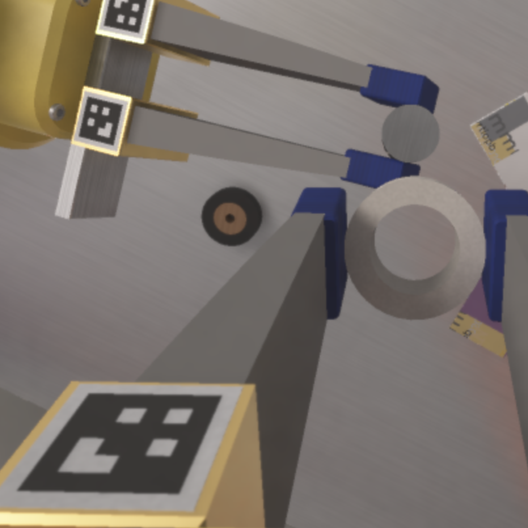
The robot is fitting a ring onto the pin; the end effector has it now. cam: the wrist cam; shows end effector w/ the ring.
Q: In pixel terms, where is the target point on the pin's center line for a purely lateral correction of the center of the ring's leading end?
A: (413, 130)

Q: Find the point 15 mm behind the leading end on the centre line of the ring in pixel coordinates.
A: (414, 248)

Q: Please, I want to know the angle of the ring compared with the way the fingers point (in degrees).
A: 16.0°

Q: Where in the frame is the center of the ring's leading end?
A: (414, 239)

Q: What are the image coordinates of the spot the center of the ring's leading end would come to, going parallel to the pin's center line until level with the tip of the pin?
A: (411, 227)

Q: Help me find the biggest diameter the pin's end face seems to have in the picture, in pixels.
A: 58 px

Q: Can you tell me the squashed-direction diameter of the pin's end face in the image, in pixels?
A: 58 px

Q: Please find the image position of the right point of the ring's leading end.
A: (478, 239)

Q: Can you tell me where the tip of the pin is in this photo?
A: (410, 133)

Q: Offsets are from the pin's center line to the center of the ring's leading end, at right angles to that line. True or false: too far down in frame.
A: True

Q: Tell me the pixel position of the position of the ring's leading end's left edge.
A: (351, 239)

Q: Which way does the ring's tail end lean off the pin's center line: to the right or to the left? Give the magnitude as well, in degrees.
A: left, 1.8°

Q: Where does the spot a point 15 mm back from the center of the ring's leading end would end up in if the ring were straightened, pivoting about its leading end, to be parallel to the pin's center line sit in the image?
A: (417, 248)

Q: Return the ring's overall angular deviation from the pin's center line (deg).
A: 1.8°
